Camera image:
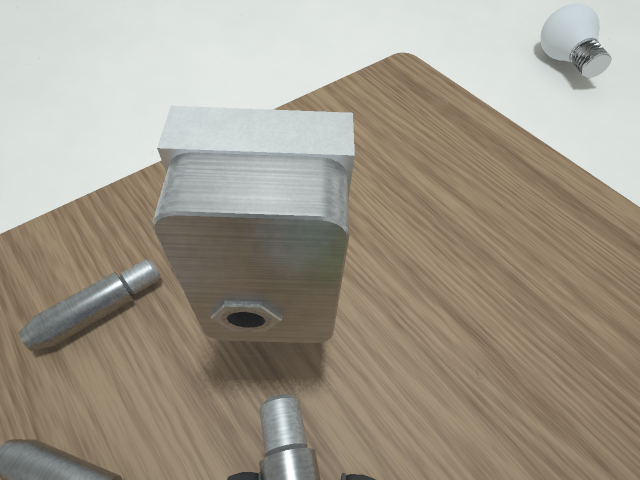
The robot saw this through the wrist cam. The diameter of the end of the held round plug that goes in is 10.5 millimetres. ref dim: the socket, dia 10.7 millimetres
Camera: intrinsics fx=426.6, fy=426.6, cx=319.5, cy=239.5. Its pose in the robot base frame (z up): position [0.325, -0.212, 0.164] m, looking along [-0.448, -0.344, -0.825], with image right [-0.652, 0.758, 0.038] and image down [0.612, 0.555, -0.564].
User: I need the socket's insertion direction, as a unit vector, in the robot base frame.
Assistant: [-0.77, -0.64, 0.00]
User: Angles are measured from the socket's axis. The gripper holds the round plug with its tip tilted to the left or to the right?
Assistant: The tip is tilted to the left.
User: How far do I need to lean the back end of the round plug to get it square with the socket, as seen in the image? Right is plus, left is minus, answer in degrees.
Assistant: -12°
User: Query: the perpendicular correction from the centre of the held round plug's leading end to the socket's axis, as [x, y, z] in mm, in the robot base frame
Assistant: [6.6, -7.9, 4.0]
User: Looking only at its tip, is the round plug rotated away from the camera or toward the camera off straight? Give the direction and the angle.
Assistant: Away from the camera, 6°
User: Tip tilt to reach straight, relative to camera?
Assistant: 6° toward the camera.
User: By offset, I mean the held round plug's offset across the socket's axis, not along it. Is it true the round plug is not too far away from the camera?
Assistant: No
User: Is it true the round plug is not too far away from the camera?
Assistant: No
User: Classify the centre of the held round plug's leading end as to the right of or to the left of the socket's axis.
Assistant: Right
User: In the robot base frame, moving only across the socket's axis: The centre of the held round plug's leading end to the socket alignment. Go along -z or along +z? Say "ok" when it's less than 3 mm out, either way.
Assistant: +z
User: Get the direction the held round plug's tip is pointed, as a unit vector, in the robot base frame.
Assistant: [-0.60, -0.79, -0.09]
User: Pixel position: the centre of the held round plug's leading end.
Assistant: (278, 399)
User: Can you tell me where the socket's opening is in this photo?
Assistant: (246, 319)
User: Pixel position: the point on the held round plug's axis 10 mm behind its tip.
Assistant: (284, 440)
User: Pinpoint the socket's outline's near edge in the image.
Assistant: (246, 311)
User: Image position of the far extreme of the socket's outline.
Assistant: (246, 327)
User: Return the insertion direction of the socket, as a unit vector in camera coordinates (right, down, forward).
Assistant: [0.01, -0.83, 0.56]
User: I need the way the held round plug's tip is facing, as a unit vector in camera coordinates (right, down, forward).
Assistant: [-0.21, -0.76, 0.62]
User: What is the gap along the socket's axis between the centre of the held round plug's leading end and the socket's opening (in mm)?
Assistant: 20.3
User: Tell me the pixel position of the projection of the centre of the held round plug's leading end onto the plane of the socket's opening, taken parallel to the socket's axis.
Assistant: (283, 326)
